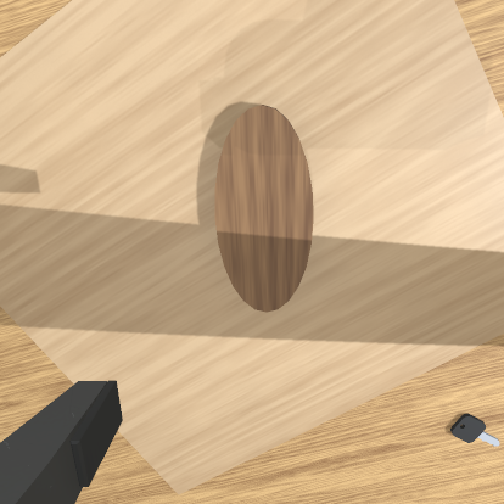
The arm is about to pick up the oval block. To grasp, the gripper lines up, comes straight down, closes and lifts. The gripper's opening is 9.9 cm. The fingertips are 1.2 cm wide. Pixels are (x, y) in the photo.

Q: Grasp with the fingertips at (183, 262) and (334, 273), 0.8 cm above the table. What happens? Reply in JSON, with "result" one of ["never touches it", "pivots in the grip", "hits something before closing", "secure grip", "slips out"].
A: {"result": "secure grip"}
